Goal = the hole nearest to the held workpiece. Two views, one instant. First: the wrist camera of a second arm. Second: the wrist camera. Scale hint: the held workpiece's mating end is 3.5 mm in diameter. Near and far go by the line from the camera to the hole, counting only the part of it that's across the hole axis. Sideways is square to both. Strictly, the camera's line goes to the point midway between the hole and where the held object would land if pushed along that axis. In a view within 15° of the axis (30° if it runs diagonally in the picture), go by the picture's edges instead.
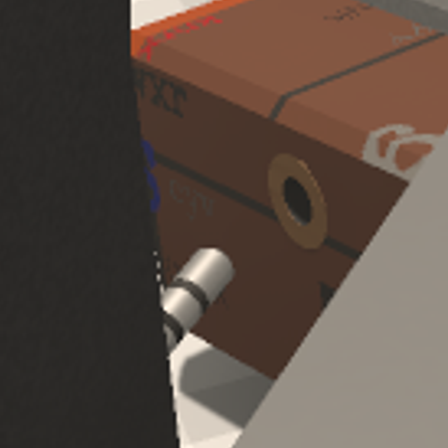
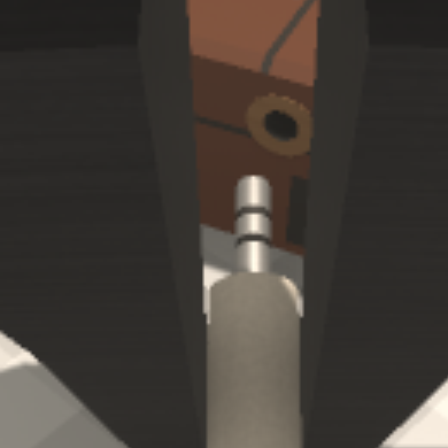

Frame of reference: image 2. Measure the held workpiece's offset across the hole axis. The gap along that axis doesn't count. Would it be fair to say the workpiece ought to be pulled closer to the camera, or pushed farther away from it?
pulled

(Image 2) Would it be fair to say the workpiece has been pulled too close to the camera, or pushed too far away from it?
pushed

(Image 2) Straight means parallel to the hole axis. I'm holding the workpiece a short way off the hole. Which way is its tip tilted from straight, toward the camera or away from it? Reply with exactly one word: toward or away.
toward

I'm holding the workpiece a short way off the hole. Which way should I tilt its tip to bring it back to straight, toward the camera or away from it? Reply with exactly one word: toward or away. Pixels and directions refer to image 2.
away

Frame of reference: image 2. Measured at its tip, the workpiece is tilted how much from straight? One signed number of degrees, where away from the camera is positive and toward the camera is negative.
-5°

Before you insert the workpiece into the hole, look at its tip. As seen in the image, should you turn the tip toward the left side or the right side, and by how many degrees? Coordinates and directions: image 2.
The right side, 26 degrees

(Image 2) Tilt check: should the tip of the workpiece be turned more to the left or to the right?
right

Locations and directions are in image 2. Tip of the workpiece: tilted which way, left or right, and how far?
26° to the left
